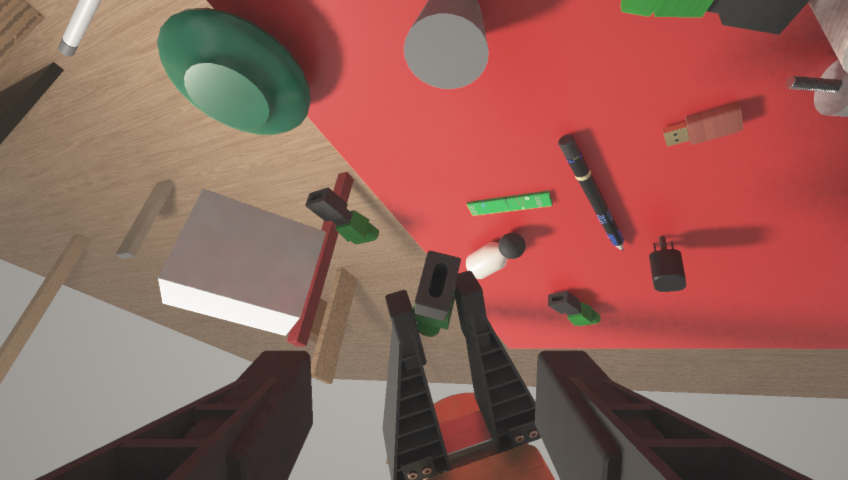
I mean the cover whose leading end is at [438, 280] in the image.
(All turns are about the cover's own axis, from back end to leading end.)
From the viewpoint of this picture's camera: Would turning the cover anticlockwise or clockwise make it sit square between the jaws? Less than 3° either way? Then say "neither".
Anticlockwise
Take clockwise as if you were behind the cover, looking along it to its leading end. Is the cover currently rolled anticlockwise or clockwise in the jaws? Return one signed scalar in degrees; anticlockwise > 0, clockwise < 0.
+31
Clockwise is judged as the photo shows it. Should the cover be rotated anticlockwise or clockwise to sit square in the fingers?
Anticlockwise
